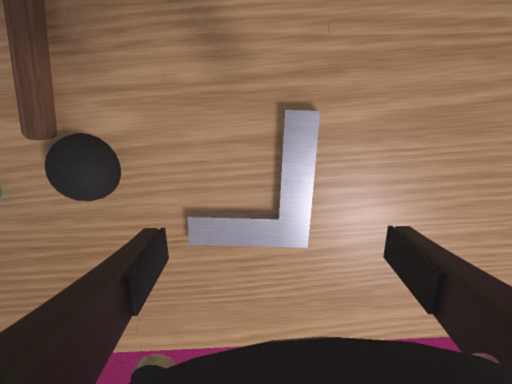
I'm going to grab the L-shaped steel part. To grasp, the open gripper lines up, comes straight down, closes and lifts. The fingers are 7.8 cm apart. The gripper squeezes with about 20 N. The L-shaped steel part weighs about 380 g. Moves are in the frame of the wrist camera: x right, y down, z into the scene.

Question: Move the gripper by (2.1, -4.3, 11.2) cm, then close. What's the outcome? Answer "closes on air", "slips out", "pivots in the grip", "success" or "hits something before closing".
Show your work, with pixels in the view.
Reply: Open fingertips: (241, 159) and (344, 158)
Their height above the table: 0.8 cm
Way in: clear.
The fingers overlap it by 0.3 cm from their tips.
Width at the pads: 2.4 cm
Once gripped, the pads press on it head-on.
Weight: about 380 g
Center of mass: (270, 201), 4.2 cm horizontally from the middle of where it's gripped
The pads can hold that.
Answer: success

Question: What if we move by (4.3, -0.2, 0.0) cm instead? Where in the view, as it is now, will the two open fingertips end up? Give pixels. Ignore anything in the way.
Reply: (287, 238) and (505, 236)

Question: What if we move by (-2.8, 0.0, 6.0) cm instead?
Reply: (152, 224) and (288, 222)

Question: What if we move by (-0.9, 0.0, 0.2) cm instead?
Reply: (145, 241) and (357, 240)

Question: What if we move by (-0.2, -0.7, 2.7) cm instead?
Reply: (181, 216) and (352, 214)

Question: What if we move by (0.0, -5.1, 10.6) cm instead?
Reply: (212, 147) and (319, 146)
